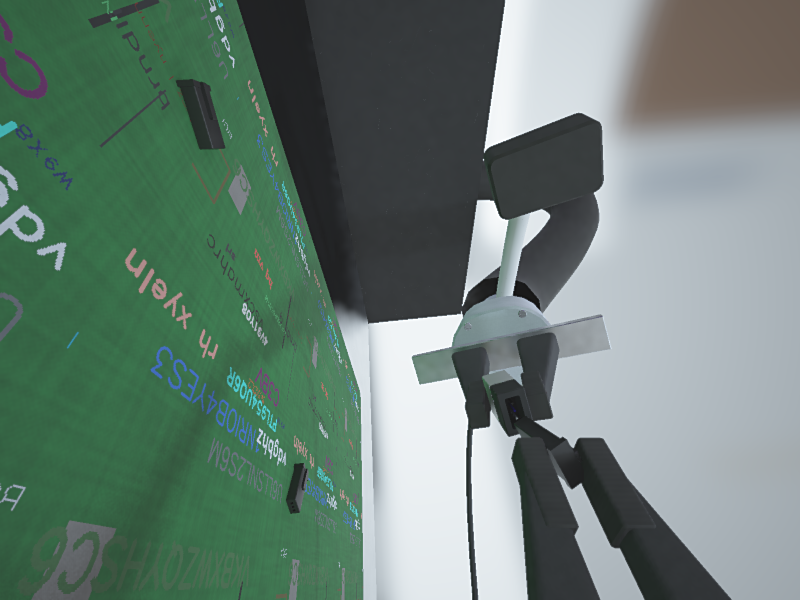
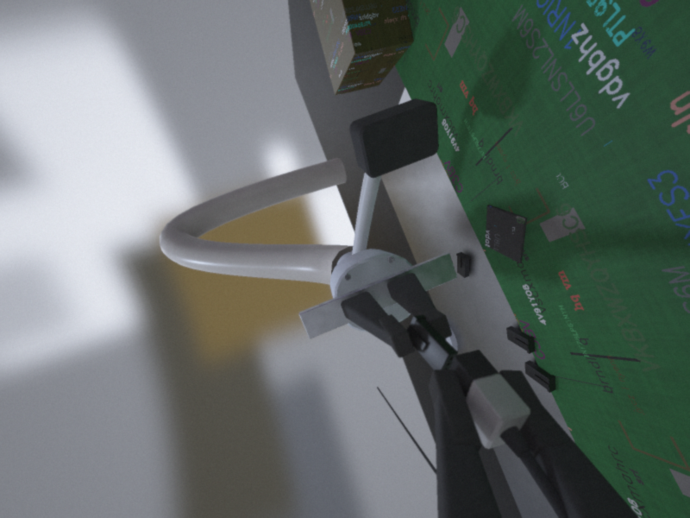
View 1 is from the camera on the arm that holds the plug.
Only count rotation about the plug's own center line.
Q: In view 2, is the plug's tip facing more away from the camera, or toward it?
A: Toward
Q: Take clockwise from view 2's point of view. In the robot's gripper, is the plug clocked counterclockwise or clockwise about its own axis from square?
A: Clockwise
